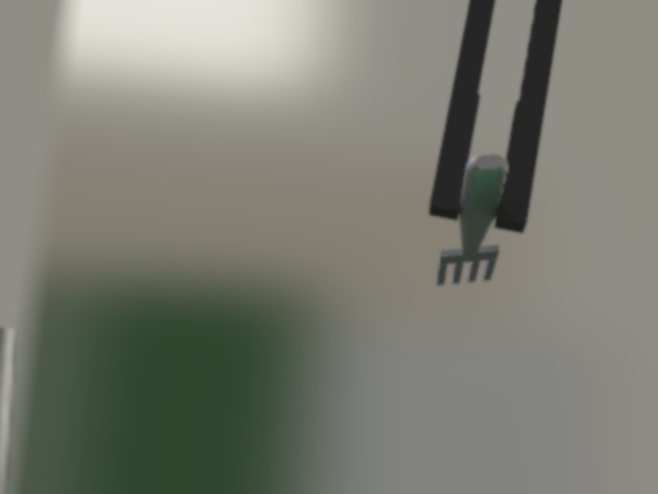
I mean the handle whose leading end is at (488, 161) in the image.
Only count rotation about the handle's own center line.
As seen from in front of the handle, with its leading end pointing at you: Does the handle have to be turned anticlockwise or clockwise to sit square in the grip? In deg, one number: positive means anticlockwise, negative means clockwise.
-17.7
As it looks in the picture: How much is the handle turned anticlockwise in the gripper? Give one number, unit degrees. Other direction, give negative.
17.7
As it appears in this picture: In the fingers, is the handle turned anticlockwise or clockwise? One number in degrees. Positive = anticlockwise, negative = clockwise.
17.7
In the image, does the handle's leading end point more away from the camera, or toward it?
toward
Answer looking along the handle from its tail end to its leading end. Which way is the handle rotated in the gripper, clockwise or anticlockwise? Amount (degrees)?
clockwise, 17.7°
